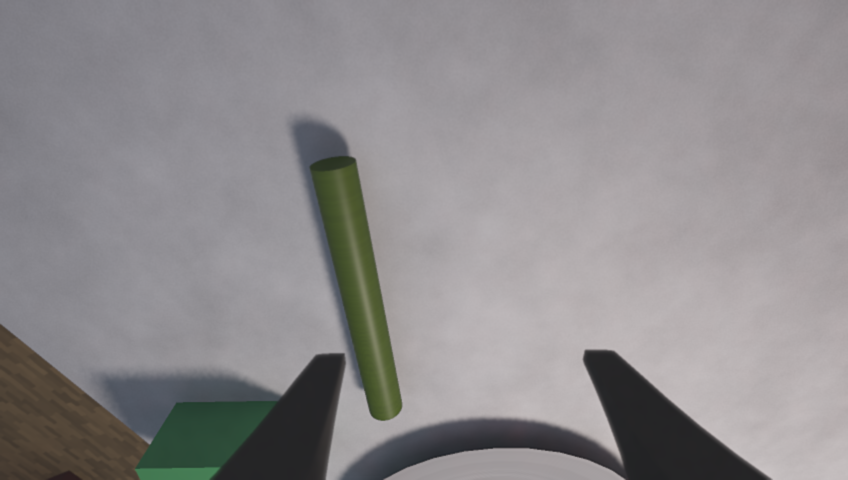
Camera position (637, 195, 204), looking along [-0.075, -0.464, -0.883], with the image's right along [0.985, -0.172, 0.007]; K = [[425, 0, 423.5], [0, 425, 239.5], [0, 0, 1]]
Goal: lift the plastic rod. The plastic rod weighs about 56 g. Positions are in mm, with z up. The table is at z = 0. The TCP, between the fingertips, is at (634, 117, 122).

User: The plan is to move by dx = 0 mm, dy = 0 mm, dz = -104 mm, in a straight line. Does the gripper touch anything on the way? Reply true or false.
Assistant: false
